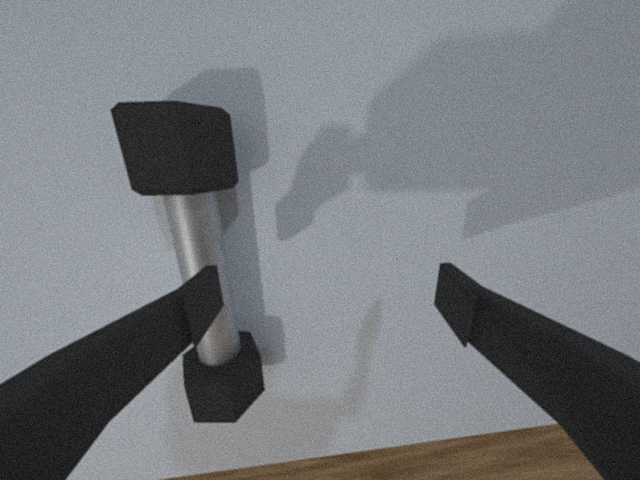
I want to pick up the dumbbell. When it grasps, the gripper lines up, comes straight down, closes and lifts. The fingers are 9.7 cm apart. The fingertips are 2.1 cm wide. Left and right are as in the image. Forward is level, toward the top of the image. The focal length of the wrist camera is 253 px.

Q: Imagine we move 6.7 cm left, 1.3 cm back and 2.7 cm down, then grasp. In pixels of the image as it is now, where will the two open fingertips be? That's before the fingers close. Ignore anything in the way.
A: [127, 281] and [294, 280]

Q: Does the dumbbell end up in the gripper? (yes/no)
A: yes

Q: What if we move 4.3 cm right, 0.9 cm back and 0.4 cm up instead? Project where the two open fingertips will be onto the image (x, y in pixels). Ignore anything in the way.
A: [314, 309] and [535, 308]

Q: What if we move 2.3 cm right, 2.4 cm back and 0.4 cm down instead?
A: [276, 324] and [473, 323]

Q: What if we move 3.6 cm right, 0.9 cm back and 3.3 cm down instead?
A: [304, 272] and [472, 270]

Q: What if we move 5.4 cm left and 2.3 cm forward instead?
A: [88, 237] and [314, 234]
